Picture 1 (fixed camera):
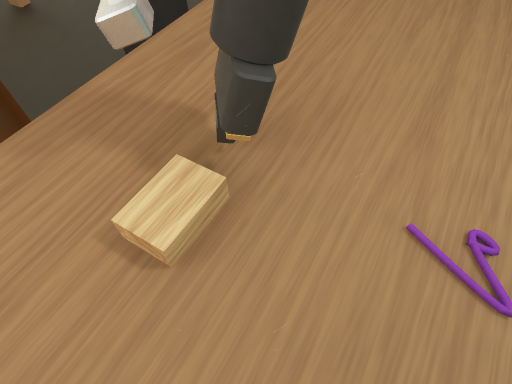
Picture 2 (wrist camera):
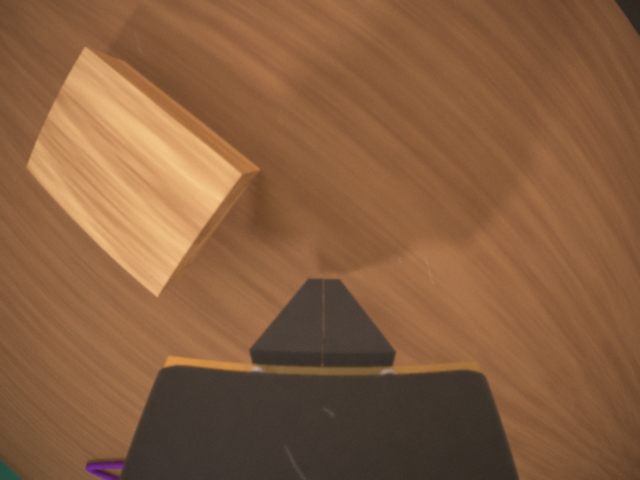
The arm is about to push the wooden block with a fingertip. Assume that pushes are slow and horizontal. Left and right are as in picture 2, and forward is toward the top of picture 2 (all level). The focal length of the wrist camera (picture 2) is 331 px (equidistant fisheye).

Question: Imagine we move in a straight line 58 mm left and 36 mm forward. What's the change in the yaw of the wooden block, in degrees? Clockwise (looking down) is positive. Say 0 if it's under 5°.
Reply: 0

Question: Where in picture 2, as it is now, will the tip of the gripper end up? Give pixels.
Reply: (173, 203)

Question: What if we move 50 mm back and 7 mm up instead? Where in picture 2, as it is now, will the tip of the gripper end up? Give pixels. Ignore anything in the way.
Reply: (323, 400)
